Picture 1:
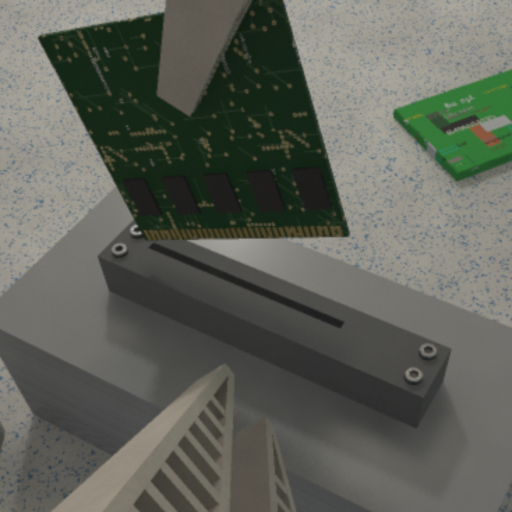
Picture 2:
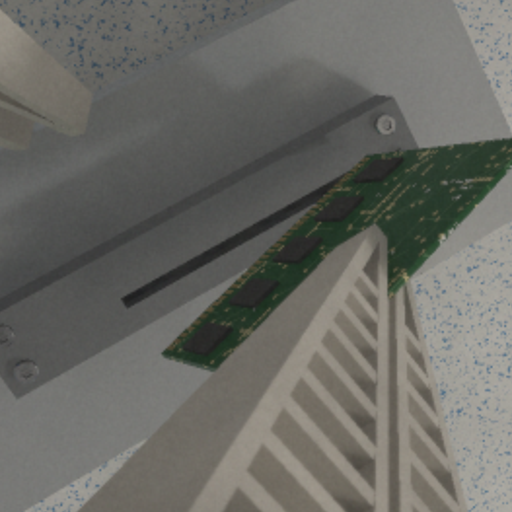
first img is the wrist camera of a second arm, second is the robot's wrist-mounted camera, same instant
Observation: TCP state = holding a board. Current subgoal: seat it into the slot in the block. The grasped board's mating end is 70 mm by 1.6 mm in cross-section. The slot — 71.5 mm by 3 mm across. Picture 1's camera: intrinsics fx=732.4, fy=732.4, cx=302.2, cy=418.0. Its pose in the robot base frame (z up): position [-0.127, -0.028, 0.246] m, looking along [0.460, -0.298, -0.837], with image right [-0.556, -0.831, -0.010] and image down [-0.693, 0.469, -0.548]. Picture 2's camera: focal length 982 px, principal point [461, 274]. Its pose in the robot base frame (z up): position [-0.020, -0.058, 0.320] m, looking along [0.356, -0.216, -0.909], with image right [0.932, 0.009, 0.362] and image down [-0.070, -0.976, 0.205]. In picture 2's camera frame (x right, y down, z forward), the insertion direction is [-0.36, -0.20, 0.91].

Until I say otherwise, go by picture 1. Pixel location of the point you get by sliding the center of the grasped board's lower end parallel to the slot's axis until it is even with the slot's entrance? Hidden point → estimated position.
[245, 278]
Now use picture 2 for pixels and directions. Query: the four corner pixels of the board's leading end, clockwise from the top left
[164, 348], [361, 158], [365, 163], [169, 353]
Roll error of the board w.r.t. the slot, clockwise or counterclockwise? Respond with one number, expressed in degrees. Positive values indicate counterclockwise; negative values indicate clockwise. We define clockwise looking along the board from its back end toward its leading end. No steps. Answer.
10
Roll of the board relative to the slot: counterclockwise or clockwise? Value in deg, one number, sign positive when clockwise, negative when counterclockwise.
-10
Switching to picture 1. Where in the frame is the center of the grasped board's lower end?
[240, 237]
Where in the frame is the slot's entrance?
[242, 283]
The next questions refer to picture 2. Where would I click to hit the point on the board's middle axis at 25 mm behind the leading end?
[323, 252]
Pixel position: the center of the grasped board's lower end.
[271, 250]
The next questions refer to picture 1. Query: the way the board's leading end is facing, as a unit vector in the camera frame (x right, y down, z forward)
[0.28, 0.64, 0.71]
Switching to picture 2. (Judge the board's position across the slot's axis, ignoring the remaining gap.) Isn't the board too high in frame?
No
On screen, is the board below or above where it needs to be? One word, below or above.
below
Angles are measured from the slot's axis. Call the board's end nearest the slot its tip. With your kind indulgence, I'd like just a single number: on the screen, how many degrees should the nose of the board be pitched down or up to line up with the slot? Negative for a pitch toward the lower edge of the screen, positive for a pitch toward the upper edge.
+8°
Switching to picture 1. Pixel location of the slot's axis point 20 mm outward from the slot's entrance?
[237, 235]
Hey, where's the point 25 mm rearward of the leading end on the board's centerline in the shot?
[209, 163]
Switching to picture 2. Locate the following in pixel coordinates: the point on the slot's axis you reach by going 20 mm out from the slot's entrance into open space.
[267, 245]
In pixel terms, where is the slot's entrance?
[253, 231]
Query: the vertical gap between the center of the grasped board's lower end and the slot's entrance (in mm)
17.4
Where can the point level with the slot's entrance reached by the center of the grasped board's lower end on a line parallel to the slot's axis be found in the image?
[258, 237]
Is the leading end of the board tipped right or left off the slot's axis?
left
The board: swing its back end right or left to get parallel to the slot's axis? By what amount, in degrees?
16° left
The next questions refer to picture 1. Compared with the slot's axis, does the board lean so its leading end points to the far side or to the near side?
near side
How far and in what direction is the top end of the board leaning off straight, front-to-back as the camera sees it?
11° away from the camera
